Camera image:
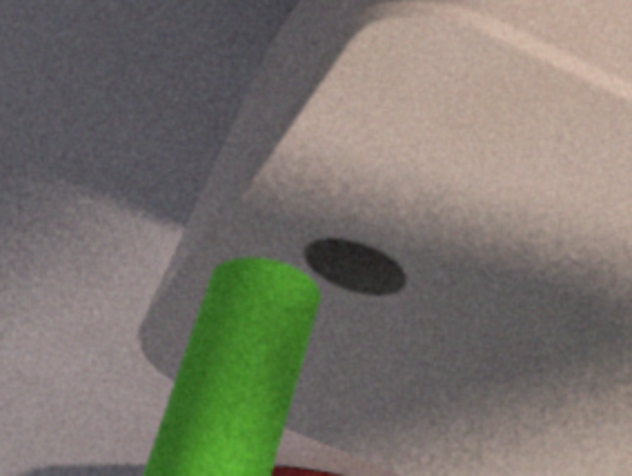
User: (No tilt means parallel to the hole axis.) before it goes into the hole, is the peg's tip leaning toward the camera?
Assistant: no

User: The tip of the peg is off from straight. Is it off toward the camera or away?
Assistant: away

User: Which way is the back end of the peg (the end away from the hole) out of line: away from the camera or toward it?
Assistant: Toward it

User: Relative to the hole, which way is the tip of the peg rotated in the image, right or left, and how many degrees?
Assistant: Left, 5 degrees

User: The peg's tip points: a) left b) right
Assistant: a

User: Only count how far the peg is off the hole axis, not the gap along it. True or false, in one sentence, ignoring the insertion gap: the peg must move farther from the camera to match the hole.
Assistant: True, it must move farther from the camera.

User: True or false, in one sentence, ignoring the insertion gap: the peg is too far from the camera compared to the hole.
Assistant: False, it is not too far from the camera.

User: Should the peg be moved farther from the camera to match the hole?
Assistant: Yes

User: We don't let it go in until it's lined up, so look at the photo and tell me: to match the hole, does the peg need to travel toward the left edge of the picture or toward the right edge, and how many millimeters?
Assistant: Toward the right edge, 5 mm

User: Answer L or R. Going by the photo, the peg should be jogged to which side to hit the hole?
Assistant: R
